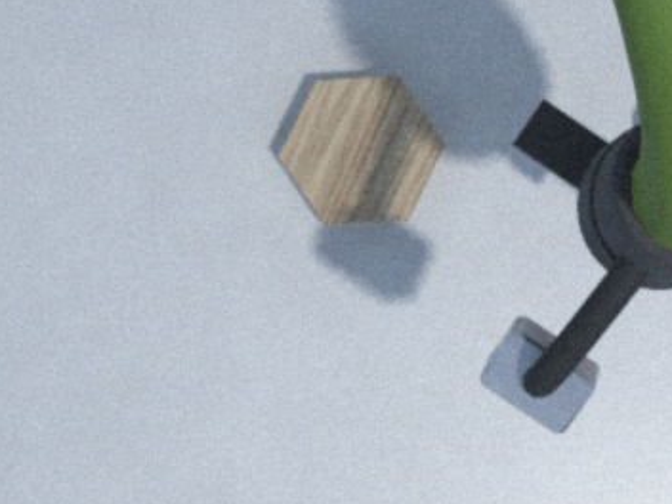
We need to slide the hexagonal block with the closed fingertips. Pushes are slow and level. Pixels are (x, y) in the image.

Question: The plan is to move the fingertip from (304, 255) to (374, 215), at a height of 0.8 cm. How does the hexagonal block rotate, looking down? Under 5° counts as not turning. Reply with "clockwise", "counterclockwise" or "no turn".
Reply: counterclockwise
